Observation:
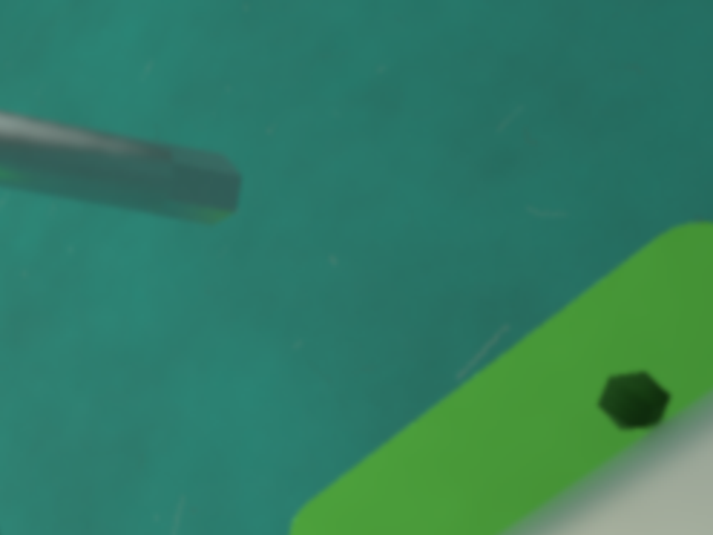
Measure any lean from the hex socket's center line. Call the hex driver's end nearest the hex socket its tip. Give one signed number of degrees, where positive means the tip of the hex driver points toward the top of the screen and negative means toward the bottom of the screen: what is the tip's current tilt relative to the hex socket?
19.5
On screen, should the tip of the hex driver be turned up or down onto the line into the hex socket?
down
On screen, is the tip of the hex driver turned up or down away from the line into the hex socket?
up
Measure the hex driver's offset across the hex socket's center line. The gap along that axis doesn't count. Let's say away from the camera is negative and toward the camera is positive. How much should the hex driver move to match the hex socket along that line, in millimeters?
+2 mm
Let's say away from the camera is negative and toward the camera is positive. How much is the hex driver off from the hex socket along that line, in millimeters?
-2 mm
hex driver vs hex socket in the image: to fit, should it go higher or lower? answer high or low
high
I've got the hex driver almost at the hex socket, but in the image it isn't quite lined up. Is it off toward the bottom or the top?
bottom
